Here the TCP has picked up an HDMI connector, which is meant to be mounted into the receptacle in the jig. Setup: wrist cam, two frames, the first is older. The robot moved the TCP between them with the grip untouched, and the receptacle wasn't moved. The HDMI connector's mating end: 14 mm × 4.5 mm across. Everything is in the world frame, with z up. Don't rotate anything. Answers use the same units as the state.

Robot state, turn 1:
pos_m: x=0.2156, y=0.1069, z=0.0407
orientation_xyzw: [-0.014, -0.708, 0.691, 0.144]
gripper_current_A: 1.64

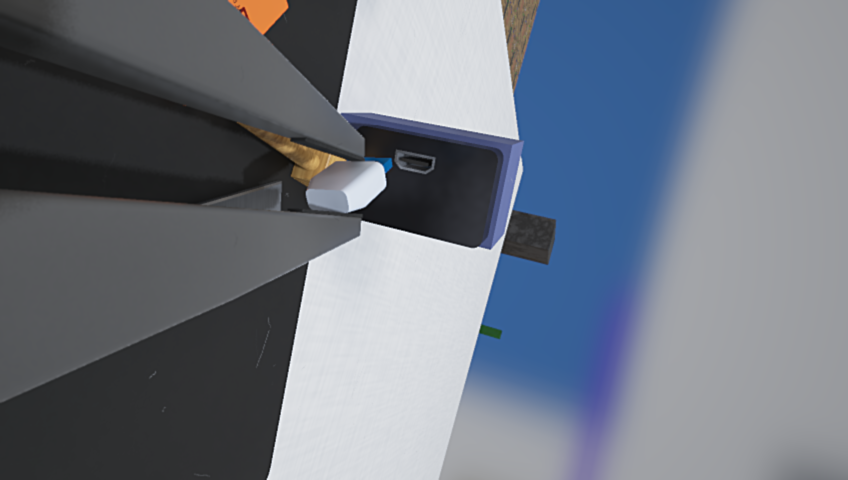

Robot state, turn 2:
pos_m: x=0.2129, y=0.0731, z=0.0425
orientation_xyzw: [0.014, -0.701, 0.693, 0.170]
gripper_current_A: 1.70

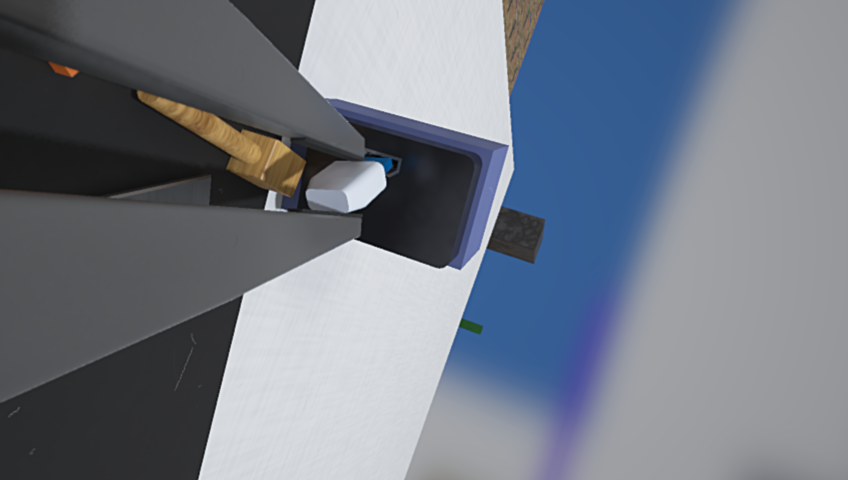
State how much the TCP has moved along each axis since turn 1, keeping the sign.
x=-0.0027, y=-0.0338, z=0.0018
